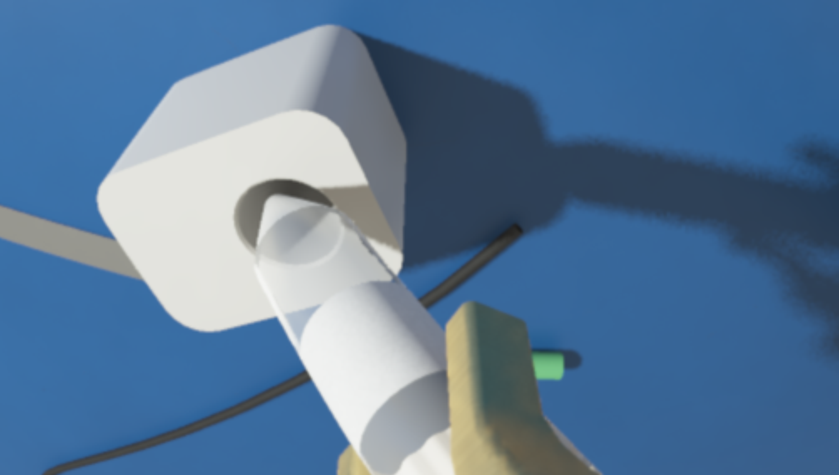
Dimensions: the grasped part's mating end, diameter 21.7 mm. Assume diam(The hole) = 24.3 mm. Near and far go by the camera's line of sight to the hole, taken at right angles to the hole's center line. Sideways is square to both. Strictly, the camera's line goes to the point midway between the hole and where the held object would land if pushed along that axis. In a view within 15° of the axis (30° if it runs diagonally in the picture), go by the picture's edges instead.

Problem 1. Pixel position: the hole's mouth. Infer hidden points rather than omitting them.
[288, 225]

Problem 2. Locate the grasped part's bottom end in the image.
[276, 205]

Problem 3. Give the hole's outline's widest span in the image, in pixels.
105

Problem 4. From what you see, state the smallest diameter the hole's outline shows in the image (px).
83

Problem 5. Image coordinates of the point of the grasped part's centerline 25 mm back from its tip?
[318, 270]

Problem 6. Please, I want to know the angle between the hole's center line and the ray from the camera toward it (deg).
37

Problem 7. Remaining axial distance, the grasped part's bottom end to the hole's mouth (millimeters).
6 mm

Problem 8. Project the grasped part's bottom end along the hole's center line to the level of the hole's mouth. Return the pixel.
[281, 190]

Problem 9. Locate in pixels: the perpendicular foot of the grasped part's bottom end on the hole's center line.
[283, 241]

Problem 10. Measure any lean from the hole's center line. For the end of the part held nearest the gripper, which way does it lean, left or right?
right

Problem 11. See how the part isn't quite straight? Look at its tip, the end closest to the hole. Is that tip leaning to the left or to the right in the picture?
Left

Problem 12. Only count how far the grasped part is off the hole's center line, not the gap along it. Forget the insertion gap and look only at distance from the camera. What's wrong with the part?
Too close to the camera.

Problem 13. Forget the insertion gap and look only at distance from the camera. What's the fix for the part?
Move it away from the camera.

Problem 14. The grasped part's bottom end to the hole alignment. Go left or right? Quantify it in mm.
4 mm right

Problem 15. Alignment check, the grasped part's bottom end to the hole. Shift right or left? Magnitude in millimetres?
4 mm right
